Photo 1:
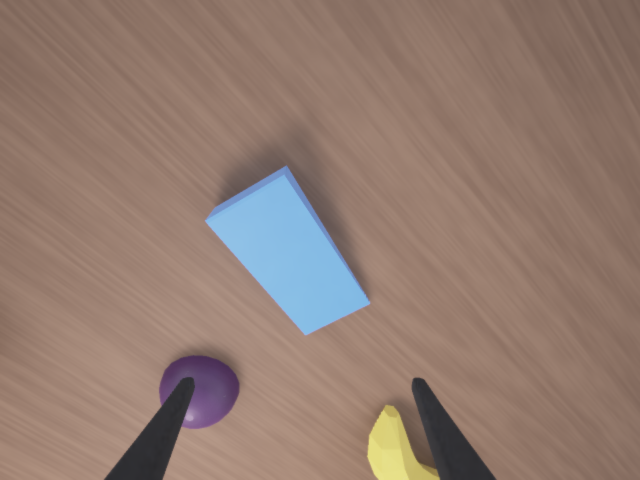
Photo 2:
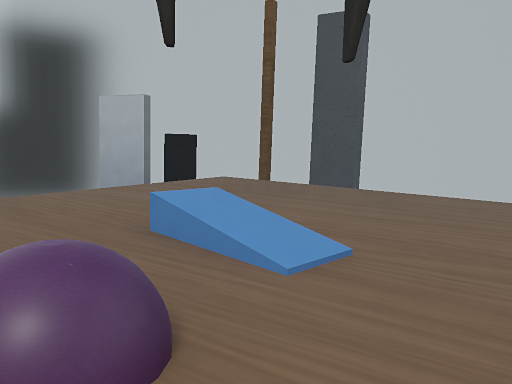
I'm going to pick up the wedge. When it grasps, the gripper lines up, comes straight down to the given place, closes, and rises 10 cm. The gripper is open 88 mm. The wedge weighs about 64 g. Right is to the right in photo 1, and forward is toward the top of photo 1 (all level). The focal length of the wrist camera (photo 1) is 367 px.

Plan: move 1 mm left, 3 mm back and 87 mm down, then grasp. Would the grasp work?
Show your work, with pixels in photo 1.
Open fingertips: (234, 281) and (374, 283)
Their height above the table: 11 mm
Way in: clear.
The fingers overlap it by 3 mm from their tips.
They meet a corner or a slope.
That's too steep for friction to hold.
Answer: No.

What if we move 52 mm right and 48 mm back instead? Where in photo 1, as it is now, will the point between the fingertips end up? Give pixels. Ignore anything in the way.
(419, 460)

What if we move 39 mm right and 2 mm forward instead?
(401, 378)
